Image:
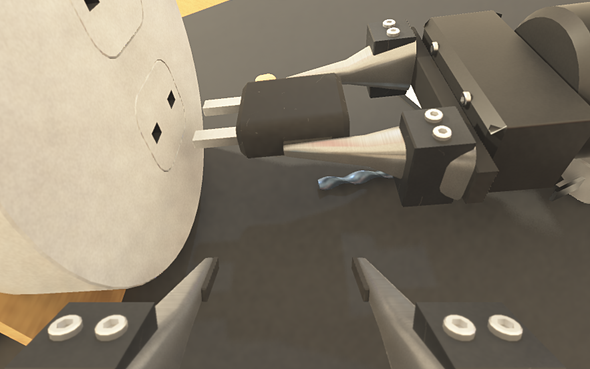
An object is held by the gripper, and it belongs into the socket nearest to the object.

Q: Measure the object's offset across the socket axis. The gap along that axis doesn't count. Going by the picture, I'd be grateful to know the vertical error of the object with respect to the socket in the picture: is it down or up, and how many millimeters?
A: Down, 4.5 mm

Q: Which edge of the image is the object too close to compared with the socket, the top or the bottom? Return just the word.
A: bottom

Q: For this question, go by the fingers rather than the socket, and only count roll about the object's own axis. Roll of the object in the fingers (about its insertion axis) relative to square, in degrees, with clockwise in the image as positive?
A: 4°

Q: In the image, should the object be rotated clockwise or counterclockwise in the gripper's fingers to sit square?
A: counterclockwise

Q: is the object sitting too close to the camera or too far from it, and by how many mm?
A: too far from the camera, 10.4 mm

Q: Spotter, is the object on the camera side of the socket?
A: No

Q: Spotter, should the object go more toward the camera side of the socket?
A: Yes
